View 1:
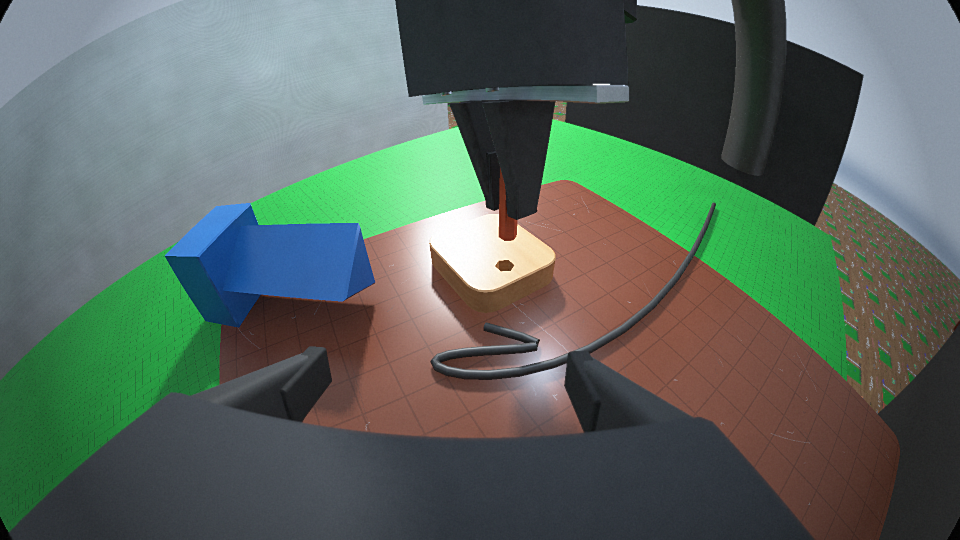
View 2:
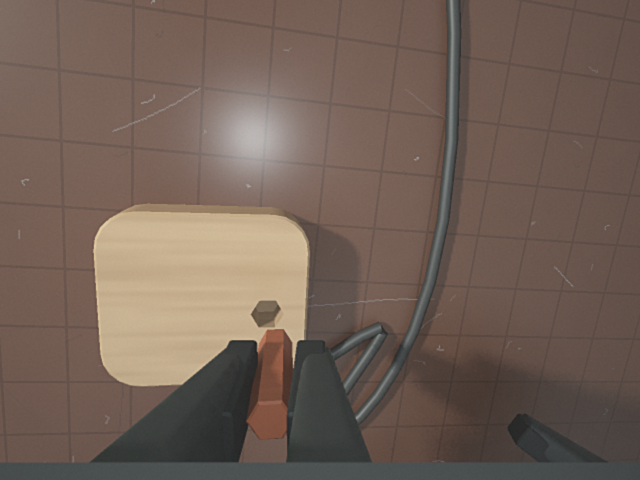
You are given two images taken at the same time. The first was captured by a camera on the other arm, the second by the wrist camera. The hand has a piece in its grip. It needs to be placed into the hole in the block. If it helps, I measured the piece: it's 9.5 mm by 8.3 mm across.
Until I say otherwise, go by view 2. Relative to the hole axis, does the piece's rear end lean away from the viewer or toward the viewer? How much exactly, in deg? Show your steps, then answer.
If it were straight, the piece would be seen about 27° from end-on
It's seen about 23° from end-on
Its rear end leans 27 - 23 = 4° toward the viewer, so its tip points away from the viewer
Answer: toward, 4°

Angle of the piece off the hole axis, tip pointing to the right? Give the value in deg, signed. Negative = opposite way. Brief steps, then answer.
Tip at (275, 342)
30 mm back along its center line: (272, 397)
If it were straight, that would be at (282, 406)
The difference has a component of 9.8 px to the left
At about 4.61 px/mm, that's 9.8 / 4.61 = 2.1 mm
Its rear end leans asin(2.1 / 30) = 4° that way, so its tip points to the right
Answer: 4

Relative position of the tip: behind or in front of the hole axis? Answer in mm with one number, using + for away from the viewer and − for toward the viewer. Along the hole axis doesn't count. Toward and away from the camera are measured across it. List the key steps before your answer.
View 2: tip at (275, 342), hole at (267, 314)
View 1: tip at (507, 237), hole at (504, 265)
Let g be the gap along the axis, d the offset away from view 2's camera, and s the offset to the right in view 2
s ≈ 1.8 mm
In view 2 it looks 8.2 mm out along the axis: 0.4 g + 0.92 d - 0.01 s = 8.2
In view 1 it looks 14.5 mm out along the axis: 0.78 g - 0.44 d - 0.45 s = 14.5
Solving: g = 19.8 mm, d = 0.3 mm
Answer: 0.3
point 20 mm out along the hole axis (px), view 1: (505, 235)
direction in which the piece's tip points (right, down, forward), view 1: [0.01, 0.83, 0.56]
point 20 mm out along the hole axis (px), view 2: (269, 342)
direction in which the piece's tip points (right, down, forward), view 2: [-0.09, -0.15, 0.98]
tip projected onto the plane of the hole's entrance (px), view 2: (272, 314)
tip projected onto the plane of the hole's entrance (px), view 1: (506, 267)
